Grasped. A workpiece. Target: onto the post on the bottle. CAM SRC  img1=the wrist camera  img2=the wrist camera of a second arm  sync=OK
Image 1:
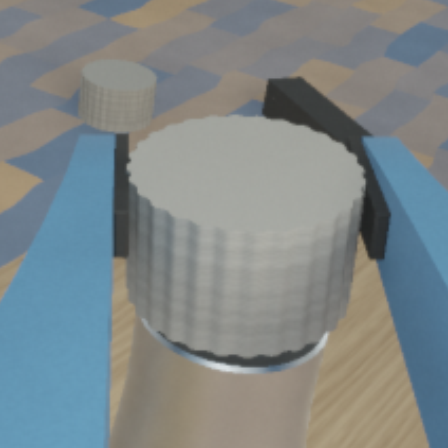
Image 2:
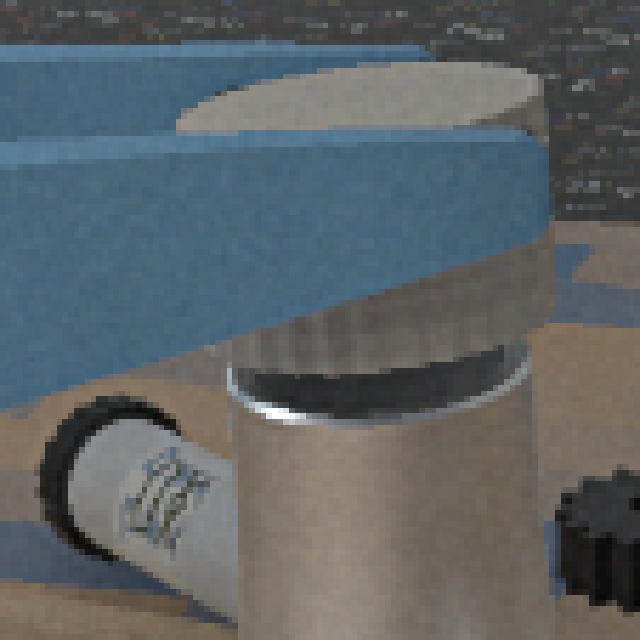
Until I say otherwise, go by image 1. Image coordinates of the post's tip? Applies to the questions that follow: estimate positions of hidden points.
(233, 307)

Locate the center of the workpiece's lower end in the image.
(236, 285)

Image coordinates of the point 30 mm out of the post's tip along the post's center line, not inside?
(261, 153)

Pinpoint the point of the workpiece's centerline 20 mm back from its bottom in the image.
(244, 183)

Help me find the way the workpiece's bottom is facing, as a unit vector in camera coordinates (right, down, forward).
[-0.01, 0.87, 0.50]

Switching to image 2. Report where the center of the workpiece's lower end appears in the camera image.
(379, 321)

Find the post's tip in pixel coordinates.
(378, 359)

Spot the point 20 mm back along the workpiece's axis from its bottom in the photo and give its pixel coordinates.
(361, 130)

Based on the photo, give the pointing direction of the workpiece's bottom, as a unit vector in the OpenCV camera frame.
[0.11, 0.87, 0.48]

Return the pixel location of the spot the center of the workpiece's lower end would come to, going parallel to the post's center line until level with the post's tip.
(382, 359)

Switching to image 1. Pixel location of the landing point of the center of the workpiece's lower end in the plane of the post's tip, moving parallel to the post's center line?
(233, 306)

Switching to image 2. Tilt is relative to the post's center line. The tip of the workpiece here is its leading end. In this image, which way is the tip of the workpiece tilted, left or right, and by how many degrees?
Right, 2 degrees

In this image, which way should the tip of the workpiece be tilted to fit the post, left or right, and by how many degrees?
Left, 2 degrees

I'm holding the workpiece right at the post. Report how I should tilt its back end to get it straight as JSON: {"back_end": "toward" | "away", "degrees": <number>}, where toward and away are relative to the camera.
{"back_end": "toward", "degrees": 5}

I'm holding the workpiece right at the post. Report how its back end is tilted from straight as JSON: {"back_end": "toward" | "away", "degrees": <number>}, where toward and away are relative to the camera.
{"back_end": "away", "degrees": 5}

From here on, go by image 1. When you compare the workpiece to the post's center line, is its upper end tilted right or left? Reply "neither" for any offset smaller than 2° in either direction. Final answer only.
left

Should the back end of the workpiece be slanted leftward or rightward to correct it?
It should be slanted rightward.
